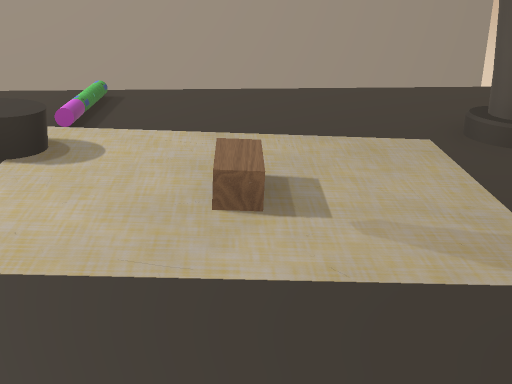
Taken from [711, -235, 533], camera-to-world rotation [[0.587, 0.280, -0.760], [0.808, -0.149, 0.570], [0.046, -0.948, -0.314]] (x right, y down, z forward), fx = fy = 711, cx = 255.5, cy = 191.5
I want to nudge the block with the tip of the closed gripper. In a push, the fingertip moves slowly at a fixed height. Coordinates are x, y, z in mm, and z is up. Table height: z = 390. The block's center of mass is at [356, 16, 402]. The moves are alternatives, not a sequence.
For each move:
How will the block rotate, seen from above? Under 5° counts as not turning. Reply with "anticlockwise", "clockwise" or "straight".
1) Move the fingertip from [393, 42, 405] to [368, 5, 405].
clockwise
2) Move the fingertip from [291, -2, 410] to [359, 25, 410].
clockwise
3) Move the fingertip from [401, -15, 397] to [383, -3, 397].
straight
